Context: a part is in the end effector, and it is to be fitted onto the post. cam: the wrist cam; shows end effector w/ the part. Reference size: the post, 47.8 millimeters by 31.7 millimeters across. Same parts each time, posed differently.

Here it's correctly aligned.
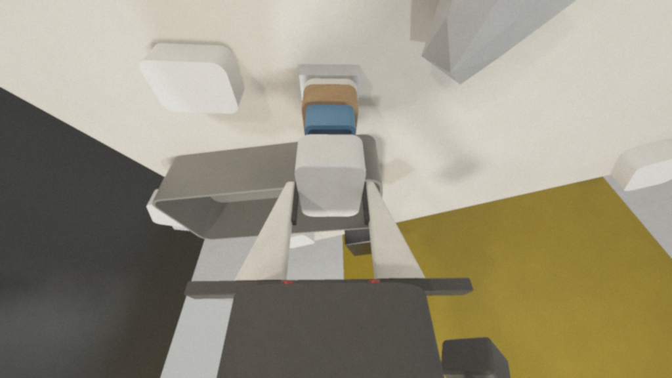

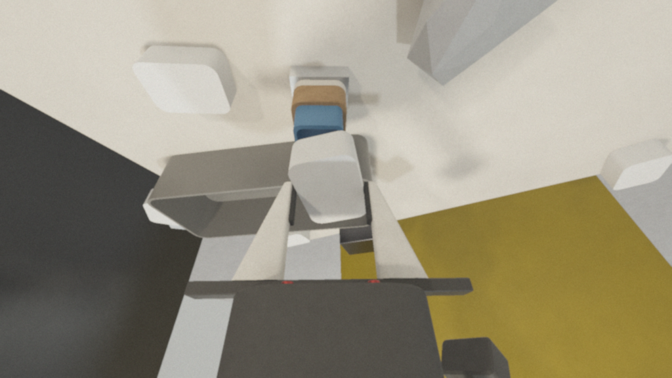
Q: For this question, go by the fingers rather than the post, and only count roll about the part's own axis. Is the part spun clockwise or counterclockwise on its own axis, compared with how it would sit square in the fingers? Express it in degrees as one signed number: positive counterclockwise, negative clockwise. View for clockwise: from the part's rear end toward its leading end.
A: 14

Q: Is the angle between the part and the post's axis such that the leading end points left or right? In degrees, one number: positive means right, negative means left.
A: -1

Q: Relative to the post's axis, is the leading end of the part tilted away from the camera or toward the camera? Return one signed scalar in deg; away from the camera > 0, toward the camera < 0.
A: 9

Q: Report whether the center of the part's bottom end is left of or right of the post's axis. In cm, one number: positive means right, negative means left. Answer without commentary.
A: 0.8

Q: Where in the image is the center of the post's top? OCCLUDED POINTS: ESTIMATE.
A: [319, 152]

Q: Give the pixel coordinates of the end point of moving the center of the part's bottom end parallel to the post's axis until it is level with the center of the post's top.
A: [330, 152]

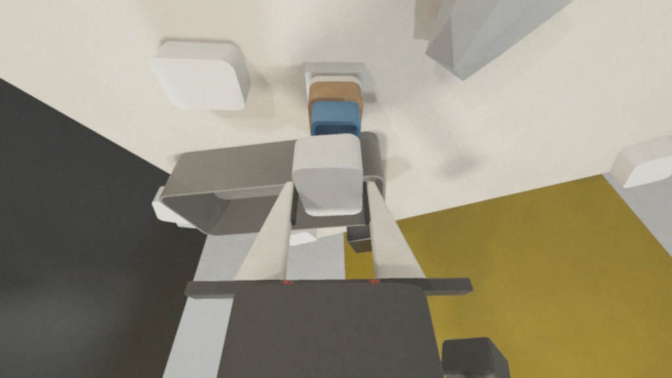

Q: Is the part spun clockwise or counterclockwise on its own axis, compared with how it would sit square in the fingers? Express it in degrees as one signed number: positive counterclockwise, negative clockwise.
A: 6

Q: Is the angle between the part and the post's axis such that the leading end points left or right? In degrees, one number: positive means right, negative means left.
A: 0

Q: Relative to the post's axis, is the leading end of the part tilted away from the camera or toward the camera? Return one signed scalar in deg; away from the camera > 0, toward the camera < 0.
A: -2

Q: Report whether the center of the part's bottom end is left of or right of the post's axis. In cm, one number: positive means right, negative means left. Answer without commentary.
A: -0.3

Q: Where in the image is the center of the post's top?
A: [335, 148]

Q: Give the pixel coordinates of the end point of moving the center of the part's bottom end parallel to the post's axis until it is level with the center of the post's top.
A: [330, 147]

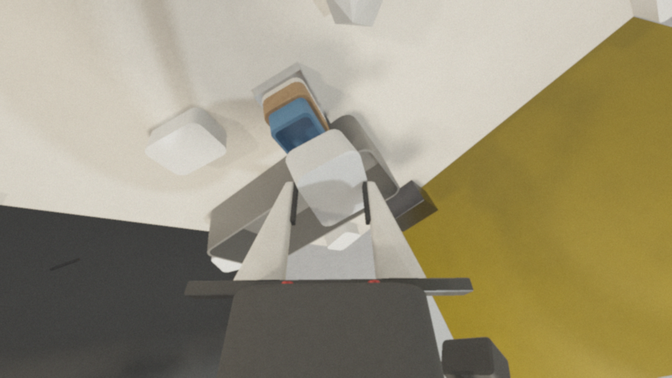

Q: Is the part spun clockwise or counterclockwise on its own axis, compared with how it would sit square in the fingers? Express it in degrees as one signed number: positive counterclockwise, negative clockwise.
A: 18

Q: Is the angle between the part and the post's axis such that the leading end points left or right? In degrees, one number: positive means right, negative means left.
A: -9

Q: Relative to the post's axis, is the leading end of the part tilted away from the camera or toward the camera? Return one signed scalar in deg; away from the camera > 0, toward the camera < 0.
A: 3

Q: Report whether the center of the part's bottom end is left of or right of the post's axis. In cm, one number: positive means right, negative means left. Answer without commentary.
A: 0.8

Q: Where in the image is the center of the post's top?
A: [305, 144]

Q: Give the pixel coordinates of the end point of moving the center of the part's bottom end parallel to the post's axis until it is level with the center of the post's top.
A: [314, 139]

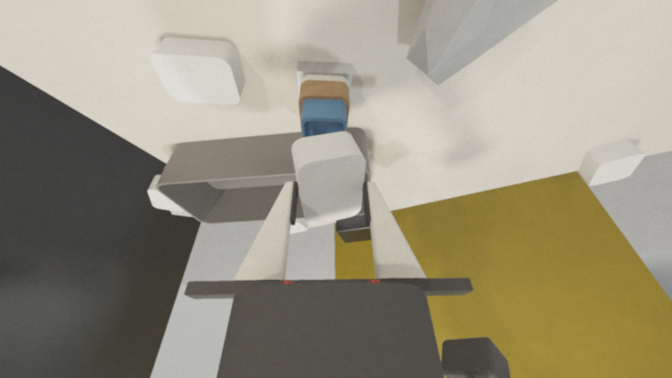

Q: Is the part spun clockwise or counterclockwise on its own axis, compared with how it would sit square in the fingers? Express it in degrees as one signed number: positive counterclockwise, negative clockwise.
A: 1

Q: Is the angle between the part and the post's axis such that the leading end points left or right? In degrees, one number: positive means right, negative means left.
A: -14

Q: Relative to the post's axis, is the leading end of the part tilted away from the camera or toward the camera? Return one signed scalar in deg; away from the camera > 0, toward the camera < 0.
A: 11

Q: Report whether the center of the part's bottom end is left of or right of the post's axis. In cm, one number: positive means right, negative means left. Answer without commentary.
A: 0.1

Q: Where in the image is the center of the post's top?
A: [323, 143]

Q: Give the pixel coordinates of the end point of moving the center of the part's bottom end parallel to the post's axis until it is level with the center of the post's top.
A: [324, 135]

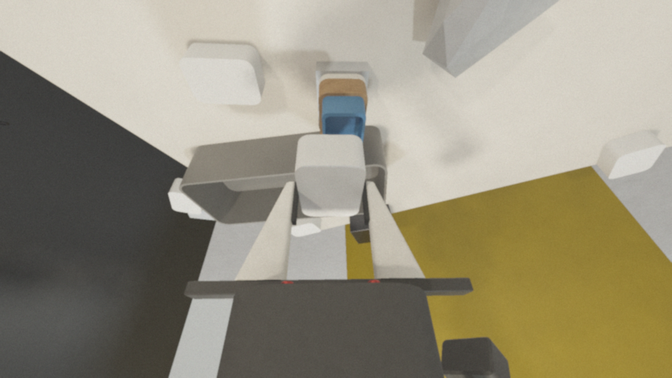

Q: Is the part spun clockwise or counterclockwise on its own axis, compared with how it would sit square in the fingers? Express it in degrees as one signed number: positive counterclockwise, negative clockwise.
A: 0

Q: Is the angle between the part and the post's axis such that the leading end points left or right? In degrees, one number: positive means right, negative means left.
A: 0

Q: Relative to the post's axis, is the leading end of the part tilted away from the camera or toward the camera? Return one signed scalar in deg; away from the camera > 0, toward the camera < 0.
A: 0

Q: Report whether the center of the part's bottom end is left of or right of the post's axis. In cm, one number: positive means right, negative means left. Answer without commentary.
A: -1.0

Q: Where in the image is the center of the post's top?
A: [343, 138]

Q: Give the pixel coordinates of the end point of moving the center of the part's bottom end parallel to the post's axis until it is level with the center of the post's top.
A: [330, 127]

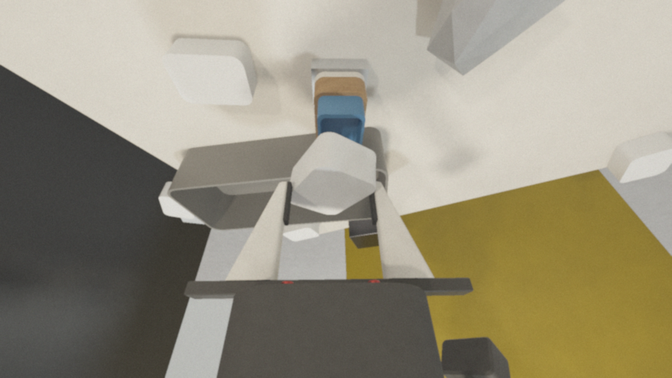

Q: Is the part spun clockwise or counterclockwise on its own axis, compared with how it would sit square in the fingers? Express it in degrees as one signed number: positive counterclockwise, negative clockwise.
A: -29

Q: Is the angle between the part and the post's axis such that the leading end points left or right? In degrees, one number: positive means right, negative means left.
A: 6

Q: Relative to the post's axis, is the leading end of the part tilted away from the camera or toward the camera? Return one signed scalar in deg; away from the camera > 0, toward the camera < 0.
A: -6

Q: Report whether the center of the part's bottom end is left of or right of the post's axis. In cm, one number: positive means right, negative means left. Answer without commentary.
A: -0.7

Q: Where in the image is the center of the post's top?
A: [340, 141]

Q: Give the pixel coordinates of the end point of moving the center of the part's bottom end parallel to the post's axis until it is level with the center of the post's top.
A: [331, 137]

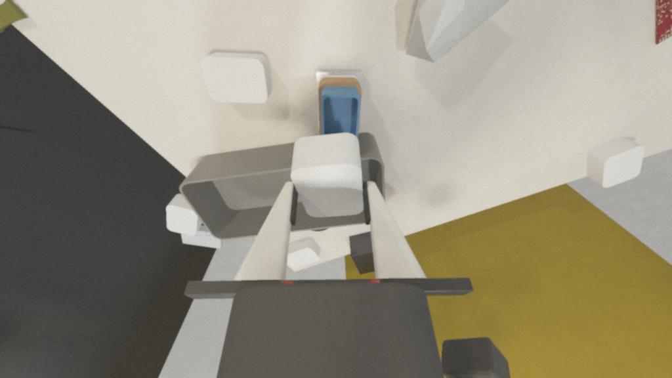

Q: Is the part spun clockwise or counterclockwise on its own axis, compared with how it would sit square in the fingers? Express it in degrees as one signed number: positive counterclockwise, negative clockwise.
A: 8

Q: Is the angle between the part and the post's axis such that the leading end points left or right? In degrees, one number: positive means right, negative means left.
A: 1

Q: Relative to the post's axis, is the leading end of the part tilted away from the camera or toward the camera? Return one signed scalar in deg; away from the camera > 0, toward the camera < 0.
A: -16

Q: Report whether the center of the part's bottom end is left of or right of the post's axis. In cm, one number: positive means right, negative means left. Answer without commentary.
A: -0.9

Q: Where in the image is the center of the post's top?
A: [340, 122]

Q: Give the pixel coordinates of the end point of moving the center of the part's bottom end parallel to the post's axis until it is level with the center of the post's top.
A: [330, 126]
